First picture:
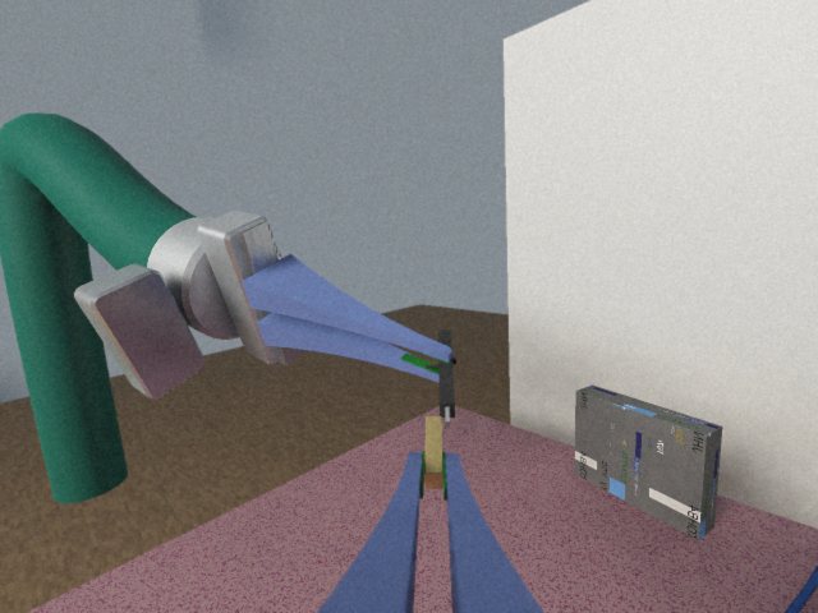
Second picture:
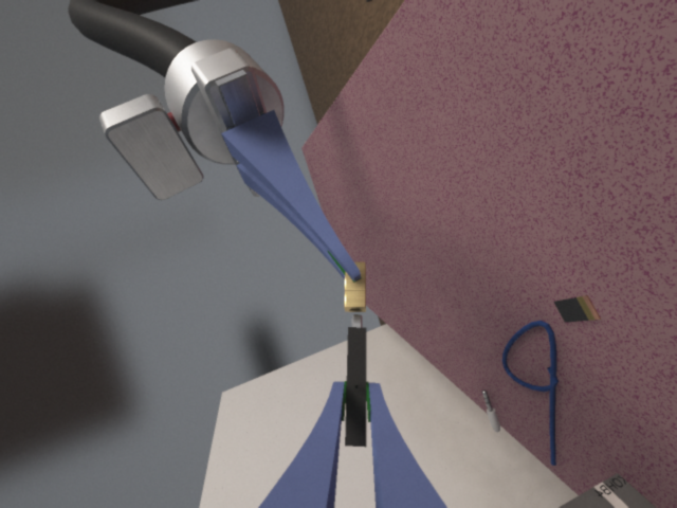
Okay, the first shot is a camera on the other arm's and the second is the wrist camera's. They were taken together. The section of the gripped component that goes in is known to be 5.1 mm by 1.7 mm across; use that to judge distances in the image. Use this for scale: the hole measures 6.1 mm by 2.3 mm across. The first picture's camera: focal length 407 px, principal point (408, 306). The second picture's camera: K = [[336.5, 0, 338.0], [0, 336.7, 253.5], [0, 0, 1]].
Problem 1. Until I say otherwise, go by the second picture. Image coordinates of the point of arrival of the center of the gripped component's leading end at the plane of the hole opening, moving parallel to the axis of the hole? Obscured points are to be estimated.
(357, 313)
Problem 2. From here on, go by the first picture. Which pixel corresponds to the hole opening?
(433, 424)
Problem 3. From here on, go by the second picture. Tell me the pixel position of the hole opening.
(355, 309)
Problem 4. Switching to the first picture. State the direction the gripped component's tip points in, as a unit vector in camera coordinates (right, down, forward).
[-0.05, 0.58, -0.82]
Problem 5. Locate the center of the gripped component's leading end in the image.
(447, 424)
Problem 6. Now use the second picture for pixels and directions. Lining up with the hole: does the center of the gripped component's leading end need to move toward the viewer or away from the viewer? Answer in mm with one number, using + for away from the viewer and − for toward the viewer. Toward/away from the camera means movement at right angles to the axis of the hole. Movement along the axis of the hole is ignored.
-5
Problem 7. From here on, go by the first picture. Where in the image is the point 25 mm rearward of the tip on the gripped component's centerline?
(446, 379)
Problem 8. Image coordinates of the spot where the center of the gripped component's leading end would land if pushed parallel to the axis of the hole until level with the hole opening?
(447, 426)
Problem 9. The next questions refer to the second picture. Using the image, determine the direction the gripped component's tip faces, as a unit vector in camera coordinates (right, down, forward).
[0.04, -0.86, 0.51]
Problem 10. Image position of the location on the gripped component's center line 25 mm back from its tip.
(356, 368)
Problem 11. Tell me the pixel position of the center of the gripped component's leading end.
(357, 315)
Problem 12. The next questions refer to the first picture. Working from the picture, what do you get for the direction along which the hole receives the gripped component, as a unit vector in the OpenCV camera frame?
[-0.05, 0.58, -0.82]
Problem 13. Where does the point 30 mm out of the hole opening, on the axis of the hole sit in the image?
(434, 370)
